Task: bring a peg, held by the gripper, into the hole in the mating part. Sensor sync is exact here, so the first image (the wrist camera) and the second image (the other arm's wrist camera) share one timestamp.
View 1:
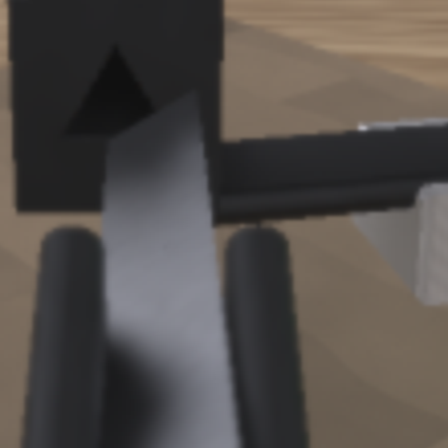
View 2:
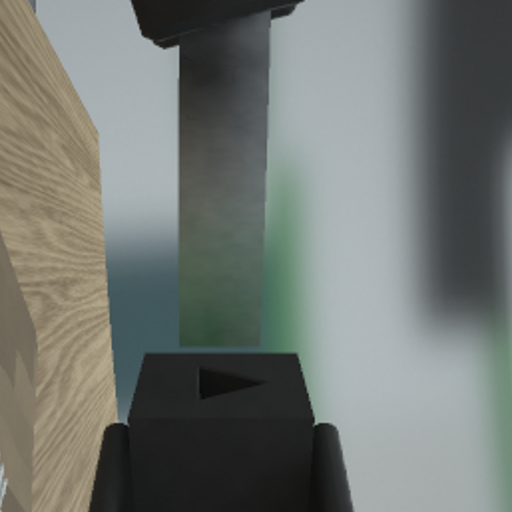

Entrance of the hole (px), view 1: (116, 107)
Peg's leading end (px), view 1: (167, 139)
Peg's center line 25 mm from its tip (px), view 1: (172, 237)
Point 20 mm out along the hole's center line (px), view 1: (110, 177)
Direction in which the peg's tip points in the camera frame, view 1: [-0.01, -0.32, 0.95]
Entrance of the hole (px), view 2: (221, 381)
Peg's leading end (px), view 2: (219, 338)
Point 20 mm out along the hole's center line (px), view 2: (221, 249)
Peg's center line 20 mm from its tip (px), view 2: (221, 190)
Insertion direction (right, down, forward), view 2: [0.00, 0.91, 0.42]
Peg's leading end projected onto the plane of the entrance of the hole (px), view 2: (219, 398)
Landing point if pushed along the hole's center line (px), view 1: (166, 110)
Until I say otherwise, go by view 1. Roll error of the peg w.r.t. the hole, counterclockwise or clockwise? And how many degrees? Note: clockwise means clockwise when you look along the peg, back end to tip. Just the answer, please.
Clockwise, 29°
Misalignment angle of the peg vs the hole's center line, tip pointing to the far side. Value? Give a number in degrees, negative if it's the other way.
1
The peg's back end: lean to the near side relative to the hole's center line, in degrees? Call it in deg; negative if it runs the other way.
1
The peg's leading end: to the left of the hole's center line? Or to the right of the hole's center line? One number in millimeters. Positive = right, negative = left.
5
